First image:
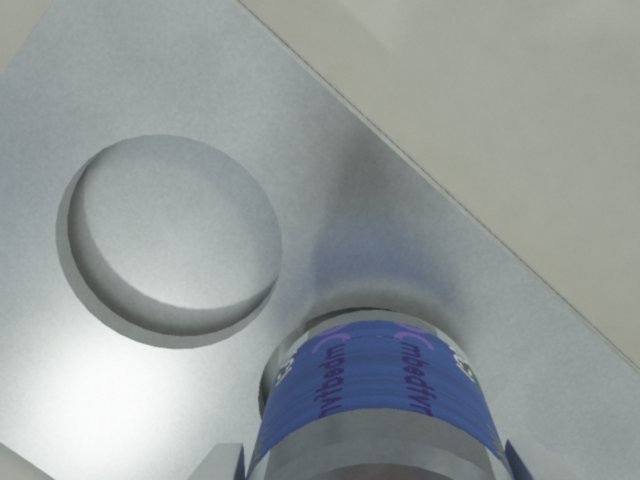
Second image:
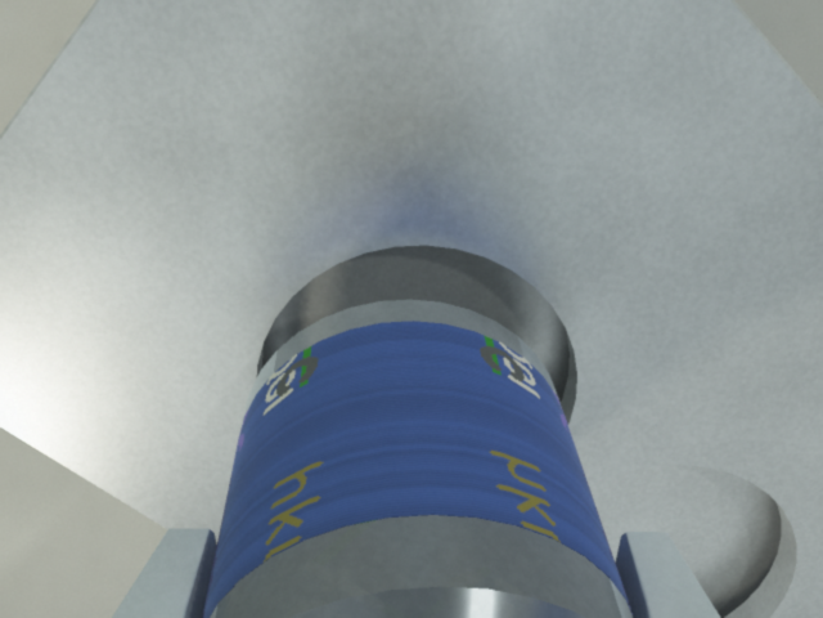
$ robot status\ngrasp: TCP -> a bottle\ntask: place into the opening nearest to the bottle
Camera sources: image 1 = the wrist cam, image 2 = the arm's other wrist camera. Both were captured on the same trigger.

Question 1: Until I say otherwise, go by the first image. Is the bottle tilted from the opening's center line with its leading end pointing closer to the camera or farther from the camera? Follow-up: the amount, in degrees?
Farther, 3°
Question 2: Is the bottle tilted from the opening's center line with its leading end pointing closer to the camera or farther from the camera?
Farther
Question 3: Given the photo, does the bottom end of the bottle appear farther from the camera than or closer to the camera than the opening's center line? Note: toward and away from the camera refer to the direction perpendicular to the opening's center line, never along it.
Closer
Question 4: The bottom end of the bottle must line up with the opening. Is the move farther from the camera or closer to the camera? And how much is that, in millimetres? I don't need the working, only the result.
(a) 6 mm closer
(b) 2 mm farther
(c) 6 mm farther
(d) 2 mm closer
b
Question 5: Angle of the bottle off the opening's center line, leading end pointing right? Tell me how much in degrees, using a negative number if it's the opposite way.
2
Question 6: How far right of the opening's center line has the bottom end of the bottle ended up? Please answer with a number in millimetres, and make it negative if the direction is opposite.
2
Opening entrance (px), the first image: (363, 403)
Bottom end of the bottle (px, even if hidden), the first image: (374, 403)
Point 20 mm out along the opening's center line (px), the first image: (367, 467)
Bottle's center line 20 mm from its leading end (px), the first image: (376, 464)
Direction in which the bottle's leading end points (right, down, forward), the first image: [0.06, -0.27, 0.96]
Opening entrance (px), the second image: (417, 393)
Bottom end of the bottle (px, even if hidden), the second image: (402, 427)
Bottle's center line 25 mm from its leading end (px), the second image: (412, 576)
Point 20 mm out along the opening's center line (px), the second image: (421, 490)
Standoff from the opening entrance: 4 mm
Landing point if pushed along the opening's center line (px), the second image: (402, 409)
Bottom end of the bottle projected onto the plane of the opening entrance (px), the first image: (373, 391)
